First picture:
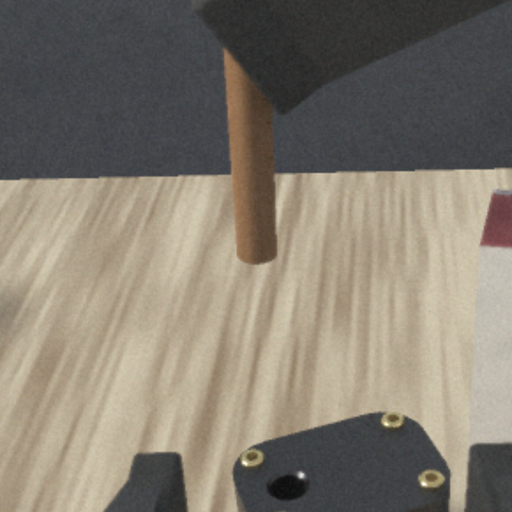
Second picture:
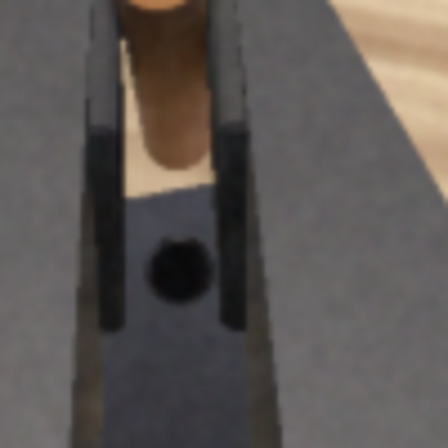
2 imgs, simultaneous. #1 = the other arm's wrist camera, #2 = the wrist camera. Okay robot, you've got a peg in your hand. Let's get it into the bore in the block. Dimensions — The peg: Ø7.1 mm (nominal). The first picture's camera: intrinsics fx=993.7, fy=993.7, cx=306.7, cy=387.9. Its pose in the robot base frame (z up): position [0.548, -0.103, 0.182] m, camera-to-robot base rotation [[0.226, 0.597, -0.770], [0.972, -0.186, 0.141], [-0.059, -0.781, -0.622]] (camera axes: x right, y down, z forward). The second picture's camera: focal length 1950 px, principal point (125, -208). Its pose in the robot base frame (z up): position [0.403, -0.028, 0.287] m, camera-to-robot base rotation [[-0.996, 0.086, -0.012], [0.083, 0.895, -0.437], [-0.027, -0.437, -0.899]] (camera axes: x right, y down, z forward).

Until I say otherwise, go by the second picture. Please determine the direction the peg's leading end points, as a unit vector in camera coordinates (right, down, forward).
[0.05, 0.39, 0.92]

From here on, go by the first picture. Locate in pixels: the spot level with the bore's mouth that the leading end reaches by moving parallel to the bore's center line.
(281, 486)

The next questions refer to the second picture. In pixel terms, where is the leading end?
(177, 136)

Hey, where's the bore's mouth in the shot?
(179, 270)

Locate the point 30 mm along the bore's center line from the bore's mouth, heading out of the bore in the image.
(178, 213)

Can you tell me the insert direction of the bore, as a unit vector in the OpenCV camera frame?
[0.03, 0.44, 0.90]

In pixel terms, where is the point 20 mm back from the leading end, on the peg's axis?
(171, 86)

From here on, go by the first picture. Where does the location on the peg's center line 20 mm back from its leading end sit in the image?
(251, 147)

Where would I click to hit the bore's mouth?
(288, 485)

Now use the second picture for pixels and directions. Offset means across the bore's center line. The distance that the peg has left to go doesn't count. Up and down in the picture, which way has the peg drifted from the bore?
Up

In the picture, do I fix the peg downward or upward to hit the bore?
Fix it downward in the picture.

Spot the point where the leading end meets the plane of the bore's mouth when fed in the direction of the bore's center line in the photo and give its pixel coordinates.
(178, 259)

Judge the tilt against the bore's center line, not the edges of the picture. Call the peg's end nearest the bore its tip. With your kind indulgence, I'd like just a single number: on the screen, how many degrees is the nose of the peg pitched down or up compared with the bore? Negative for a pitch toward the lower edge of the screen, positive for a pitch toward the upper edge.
+3°

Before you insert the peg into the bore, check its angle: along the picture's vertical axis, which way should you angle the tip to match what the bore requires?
Down

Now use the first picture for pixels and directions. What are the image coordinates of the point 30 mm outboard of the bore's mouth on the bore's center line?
(276, 371)

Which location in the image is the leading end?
(257, 253)

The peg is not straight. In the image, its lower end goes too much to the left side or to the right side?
left

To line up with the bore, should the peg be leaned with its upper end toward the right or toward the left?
Its upper end should be leaned toward the left.

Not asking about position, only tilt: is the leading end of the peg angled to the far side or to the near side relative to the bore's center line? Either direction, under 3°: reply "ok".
ok
